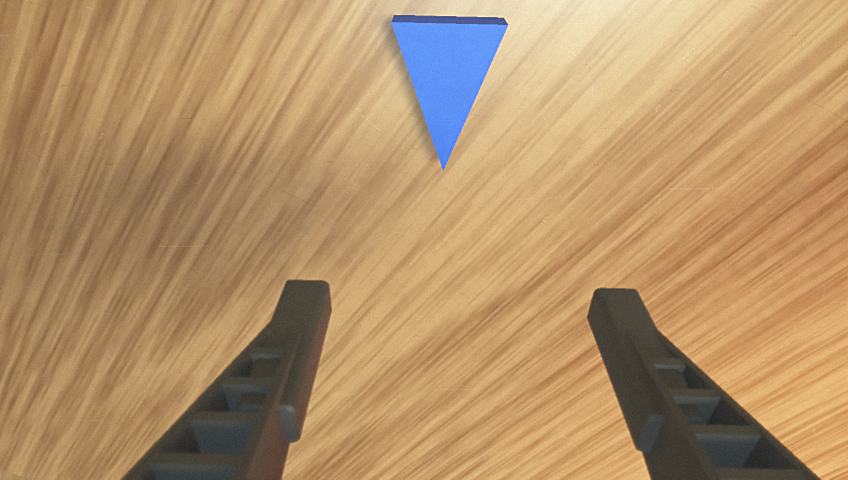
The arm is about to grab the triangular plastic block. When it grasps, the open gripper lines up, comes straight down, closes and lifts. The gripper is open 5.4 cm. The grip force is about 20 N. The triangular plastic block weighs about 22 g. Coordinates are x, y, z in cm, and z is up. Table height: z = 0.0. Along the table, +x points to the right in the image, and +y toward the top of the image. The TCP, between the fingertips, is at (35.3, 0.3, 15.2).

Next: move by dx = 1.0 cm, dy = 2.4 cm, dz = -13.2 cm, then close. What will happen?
The fingers miss it, and close on air.

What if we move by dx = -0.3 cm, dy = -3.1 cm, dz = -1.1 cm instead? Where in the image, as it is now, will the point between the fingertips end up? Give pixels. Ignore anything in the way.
(441, 362)

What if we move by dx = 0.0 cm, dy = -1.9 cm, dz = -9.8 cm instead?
(447, 175)

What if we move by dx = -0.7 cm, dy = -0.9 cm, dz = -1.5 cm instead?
(429, 288)

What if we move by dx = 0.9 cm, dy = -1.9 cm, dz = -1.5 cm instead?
(489, 319)

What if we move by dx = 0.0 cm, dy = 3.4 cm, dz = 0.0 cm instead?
(468, 145)

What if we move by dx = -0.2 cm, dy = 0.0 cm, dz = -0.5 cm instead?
(449, 285)

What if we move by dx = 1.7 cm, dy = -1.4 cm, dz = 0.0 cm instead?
(532, 348)

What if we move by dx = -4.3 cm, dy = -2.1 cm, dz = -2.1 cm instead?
(292, 309)
